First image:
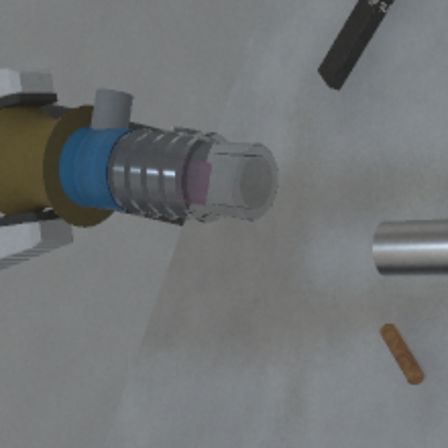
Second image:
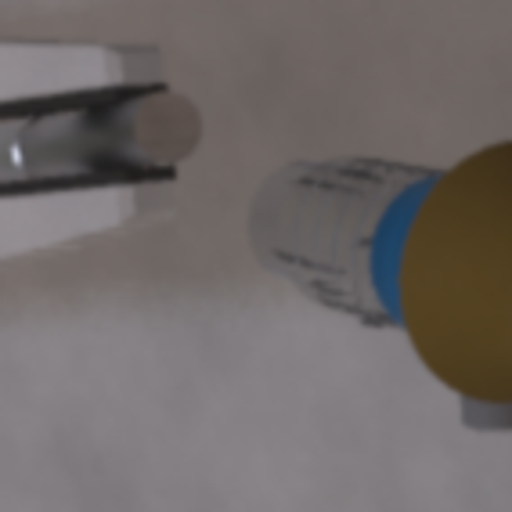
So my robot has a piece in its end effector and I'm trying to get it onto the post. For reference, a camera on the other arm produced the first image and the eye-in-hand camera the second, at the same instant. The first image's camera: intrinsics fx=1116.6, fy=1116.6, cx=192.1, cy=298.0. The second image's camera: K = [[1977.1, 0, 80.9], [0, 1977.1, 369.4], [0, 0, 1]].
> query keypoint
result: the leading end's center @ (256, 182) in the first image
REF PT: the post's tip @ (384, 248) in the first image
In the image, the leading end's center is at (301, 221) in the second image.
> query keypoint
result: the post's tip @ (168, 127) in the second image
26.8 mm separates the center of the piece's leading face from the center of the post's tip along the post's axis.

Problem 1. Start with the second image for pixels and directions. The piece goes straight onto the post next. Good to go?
No. Swing the piece's rear end 8° up in the image and 5° towards the camera, pivoting on its leading end. Move the piece 13 mm up in the image and 5 mm towards the camera. Then guide it straight on.

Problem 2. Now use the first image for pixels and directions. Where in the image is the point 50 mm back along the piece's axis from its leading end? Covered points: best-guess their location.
(59, 164)

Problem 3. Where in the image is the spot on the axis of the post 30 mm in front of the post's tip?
(224, 252)

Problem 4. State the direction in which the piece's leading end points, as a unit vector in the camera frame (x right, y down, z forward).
[0.77, 0.14, -0.63]

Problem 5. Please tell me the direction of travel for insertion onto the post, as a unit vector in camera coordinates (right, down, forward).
[0.83, 0.00, -0.56]

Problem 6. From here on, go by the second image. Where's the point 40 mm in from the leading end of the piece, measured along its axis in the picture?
(503, 270)

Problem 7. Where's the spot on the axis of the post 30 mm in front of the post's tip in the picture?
(256, 110)

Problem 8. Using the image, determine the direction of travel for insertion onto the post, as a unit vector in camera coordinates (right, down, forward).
[-0.27, -0.06, 0.96]

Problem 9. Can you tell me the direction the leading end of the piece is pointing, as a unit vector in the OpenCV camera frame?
[-0.37, -0.18, 0.91]

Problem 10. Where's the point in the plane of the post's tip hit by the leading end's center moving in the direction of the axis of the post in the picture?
(218, 224)

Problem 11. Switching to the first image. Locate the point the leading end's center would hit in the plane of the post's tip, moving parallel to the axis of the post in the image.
(398, 173)

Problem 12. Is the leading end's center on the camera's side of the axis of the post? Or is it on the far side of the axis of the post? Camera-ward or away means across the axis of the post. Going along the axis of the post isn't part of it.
Far side

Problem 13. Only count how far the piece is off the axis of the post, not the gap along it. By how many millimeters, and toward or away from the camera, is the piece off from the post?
6 mm away from the camera.

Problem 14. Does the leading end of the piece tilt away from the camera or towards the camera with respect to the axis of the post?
Towards

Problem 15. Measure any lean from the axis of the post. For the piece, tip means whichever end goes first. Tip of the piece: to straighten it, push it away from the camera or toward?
Away
